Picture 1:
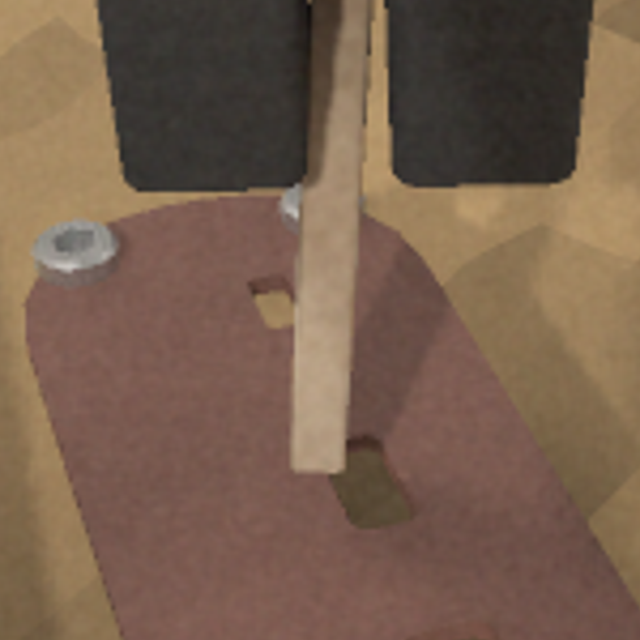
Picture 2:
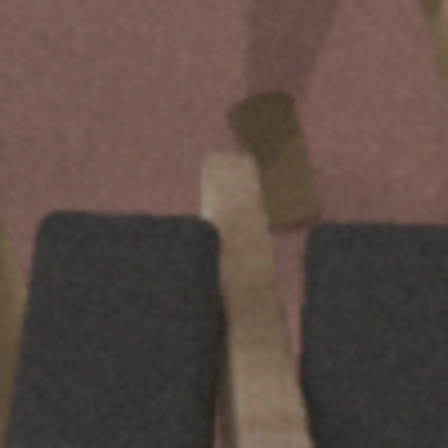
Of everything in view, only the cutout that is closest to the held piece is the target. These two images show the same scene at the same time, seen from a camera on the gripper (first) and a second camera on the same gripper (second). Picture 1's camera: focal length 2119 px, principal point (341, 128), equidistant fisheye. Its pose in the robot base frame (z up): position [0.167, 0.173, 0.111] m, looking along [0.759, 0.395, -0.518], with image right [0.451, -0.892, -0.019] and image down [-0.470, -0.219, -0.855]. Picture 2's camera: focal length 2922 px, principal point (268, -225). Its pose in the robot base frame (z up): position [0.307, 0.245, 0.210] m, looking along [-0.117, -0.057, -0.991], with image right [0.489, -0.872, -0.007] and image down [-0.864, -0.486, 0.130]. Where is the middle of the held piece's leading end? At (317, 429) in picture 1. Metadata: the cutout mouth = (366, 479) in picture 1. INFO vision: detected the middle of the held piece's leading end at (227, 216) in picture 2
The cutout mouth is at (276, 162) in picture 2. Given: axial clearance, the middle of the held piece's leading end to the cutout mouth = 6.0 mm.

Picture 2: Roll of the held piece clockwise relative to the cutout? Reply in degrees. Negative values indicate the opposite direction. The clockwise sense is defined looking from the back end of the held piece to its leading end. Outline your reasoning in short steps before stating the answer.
Across its leading end, its midline runs from (201, 215) to (253, 216)
Matched to the cutout, that would run from (201, 223) to (252, 209)
So it's rolled about 17° clockwise
=> 17
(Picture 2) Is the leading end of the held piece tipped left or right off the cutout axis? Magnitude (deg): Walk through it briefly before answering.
Leading end at (227, 216)
30 mm back along its center line: (250, 373)
If it were straight, that would be at (215, 370)
The difference has a component of 35.7 px right
At about 18.34 px/mm, that's 35.7 / 18.34 = 1.9 mm
Its back end leans asin(1.9 / 30) = 4° that way, so its leading end points left
=> Left, 4°
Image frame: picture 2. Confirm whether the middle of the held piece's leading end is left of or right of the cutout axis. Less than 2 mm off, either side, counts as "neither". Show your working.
Leading end at (227, 216), cutout at (276, 162)
Gap along the axis ≈ 6.0 mm
Pushed straight in, it lands at (229, 191)
Its miss has a component of 45.7 px left
Scale that way ≈ 15.0 px/mm
Offset = 45.7 / 15.0 = 3.0 mm
=> Left
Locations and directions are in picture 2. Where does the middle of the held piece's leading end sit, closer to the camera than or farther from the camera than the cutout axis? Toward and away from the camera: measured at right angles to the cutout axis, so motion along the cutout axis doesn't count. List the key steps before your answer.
Picture 2: leading end at (227, 216), cutout at (276, 162)
Picture 1: leading end at (317, 429), cutout at (366, 479)
Let g be the gap along the axis, d the offset away from picture 2's camera, and s the offset to the right in picture 2
s ≈ -3.0 mm
In picture 2 it looks 3.5 mm out along the axis: 0.26 g + 0.97 d + 0.03 s = 3.5
In picture 1 it looks 3.2 mm out along the axis: 0.76 g - 0.65 d = 3.2
Solving: g = 6.0 mm, d = 2.1 mm
=> Farther
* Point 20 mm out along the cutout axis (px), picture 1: (362, 227)
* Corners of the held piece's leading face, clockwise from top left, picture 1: (291, 388), (343, 389), (345, 473), (290, 471)
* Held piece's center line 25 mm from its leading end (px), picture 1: (335, 89)
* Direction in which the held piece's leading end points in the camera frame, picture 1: [-0.05, 0.85, 0.52]
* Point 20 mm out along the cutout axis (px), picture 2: (274, 250)
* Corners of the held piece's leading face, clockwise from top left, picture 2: (203, 153), (255, 154), (251, 278), (198, 278)
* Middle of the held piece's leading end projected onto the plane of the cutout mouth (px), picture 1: (320, 500)
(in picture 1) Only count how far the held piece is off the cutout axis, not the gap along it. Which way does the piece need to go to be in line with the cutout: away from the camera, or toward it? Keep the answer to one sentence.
It needs to go away from the camera.
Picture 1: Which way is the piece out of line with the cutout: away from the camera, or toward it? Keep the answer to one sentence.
It is out of line toward the camera.
